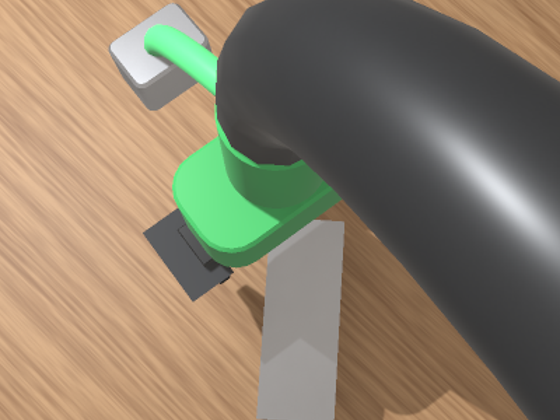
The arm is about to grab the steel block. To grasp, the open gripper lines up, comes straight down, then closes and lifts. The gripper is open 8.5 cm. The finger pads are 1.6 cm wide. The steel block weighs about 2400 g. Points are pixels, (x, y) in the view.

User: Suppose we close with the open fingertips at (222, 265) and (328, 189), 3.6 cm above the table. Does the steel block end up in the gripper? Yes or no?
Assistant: No
